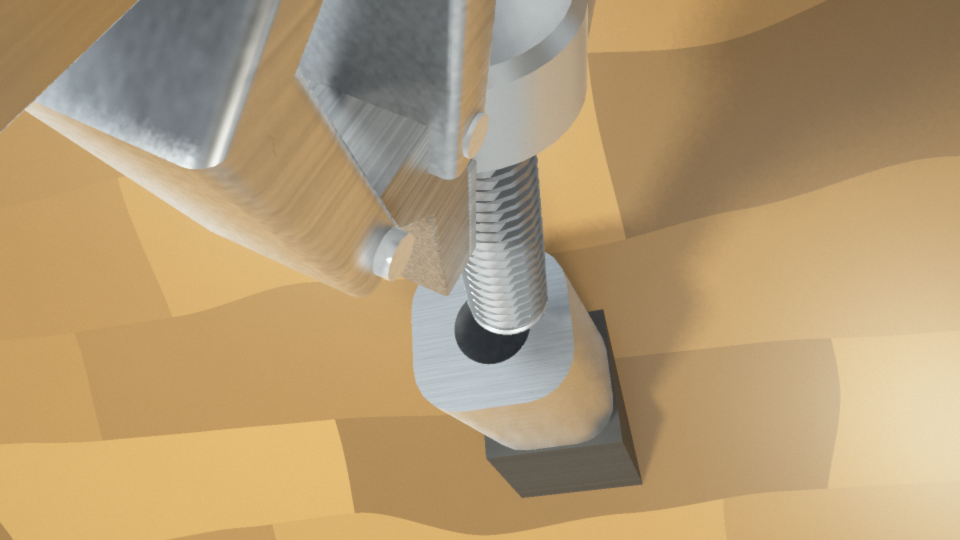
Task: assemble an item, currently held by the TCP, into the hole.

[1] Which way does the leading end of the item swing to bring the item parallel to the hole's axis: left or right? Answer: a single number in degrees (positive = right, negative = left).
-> +11
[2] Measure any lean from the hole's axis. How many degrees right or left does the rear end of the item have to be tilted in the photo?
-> 11° left.
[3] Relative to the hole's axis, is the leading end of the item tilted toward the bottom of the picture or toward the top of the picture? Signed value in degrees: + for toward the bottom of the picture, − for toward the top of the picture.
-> +10
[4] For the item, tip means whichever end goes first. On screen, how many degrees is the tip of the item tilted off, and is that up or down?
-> 10°, down
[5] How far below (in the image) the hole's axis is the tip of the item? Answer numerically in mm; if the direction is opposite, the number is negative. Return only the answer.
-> -0.2
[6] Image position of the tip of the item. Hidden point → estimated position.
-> (508, 301)
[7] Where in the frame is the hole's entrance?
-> (491, 325)
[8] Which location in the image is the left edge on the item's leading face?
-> (472, 301)
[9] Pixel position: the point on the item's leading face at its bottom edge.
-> (508, 333)
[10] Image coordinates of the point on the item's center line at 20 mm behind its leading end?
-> (499, 243)
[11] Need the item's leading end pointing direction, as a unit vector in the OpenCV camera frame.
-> [0.12, 0.54, 0.83]
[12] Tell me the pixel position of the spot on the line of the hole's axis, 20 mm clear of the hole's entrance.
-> (461, 294)
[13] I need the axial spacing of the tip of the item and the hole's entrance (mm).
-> 12.9
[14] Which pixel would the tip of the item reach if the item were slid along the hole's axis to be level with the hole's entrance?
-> (525, 321)
